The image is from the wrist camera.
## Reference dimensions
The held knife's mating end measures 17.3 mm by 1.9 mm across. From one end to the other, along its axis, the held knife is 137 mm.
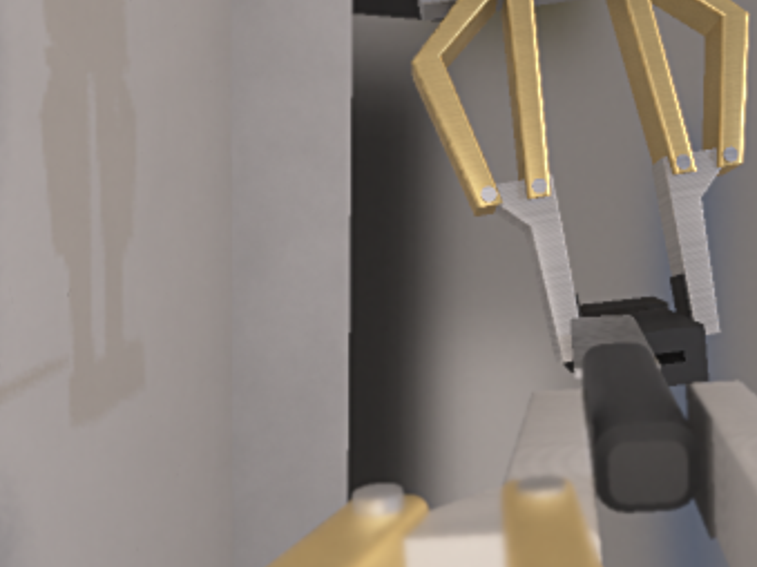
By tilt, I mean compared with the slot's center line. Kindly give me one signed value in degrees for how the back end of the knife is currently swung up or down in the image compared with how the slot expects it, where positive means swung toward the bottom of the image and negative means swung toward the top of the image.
+1.6°

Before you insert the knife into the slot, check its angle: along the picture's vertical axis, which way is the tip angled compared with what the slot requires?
Up

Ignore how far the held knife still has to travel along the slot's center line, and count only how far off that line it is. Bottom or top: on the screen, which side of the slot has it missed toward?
top

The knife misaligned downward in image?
No

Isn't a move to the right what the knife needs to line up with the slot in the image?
Yes

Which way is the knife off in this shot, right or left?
It's off to the left.

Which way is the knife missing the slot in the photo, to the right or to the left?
It's missing it to the left.

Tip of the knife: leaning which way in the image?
Right

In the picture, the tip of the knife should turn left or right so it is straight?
left

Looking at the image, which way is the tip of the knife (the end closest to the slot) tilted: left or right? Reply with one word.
right
